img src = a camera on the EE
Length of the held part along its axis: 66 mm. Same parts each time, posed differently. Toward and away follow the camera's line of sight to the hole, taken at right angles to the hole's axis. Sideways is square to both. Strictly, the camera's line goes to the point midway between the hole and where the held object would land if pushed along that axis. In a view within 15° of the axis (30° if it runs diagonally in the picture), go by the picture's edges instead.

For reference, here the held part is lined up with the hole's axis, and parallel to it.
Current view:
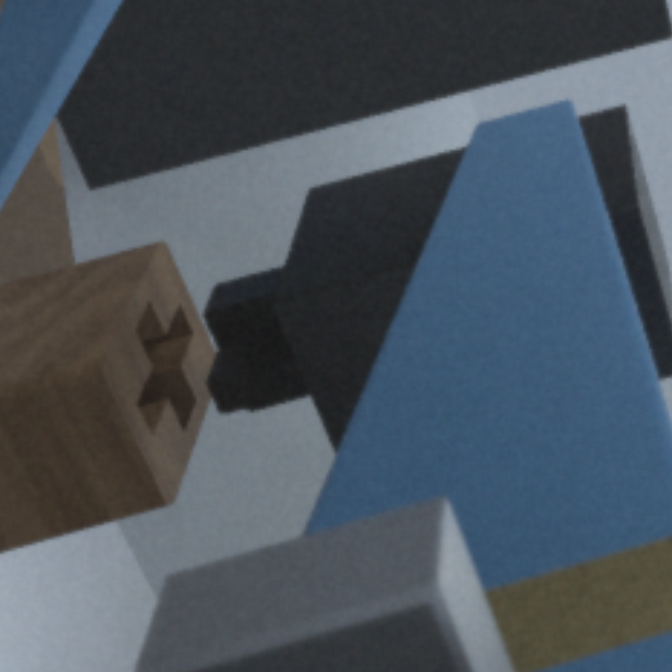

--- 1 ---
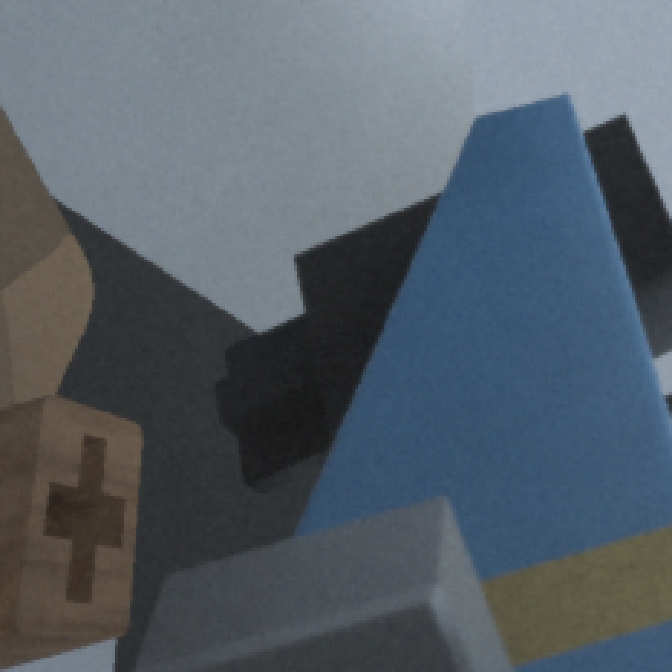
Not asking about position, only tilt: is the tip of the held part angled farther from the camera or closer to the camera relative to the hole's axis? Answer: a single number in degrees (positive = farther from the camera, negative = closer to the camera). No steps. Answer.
-7

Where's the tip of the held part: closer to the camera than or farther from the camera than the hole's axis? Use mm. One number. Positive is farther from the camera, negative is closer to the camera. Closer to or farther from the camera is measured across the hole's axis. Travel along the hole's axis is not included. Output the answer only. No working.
2.1

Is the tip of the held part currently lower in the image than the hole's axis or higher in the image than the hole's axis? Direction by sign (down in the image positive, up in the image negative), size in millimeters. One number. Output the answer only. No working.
-6.6

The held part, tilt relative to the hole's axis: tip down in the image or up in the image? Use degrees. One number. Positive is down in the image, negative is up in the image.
10
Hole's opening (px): [87, 516]
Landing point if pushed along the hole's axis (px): [94, 460]
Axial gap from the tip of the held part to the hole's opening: 20.8 mm

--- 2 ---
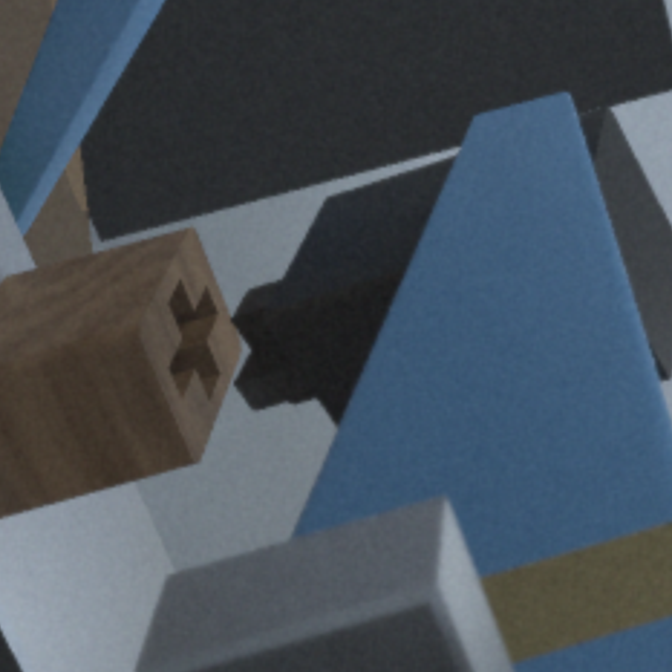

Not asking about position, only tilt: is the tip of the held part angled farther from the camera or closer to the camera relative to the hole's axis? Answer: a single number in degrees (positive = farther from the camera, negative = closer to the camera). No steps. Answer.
15

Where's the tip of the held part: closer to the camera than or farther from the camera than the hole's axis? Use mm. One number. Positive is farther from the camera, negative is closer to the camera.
-3.7

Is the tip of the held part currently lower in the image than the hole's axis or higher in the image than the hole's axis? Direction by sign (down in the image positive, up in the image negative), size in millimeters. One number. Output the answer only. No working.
4.3
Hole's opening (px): [194, 339]
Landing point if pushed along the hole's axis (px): [187, 370]
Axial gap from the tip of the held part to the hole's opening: 12.9 mm

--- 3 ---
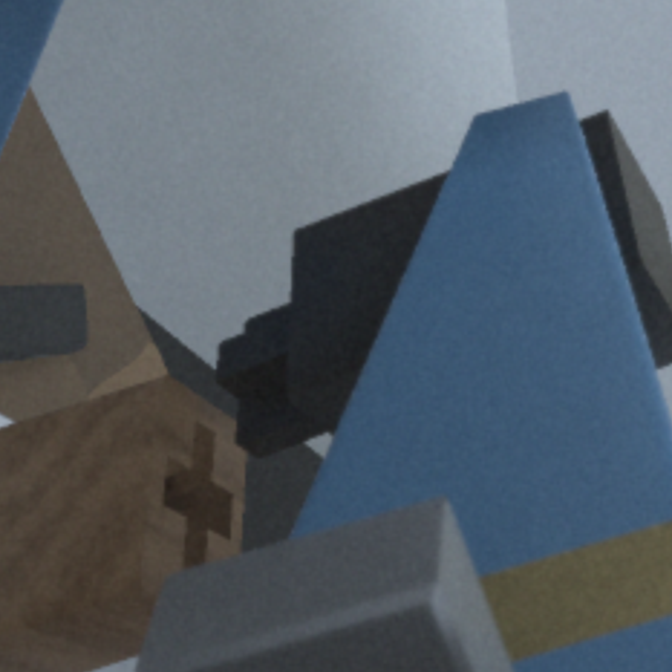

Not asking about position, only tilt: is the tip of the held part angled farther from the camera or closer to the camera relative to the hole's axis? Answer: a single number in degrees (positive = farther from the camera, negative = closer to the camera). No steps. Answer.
3

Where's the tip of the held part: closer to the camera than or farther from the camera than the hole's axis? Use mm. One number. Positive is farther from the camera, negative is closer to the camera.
5.2

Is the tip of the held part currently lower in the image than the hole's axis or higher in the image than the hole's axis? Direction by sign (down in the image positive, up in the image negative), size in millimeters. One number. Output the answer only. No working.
-12.4

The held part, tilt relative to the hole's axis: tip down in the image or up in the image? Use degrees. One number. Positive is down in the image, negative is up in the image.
4
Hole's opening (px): [199, 499]
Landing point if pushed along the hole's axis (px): [207, 401]
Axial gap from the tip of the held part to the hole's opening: 6.5 mm
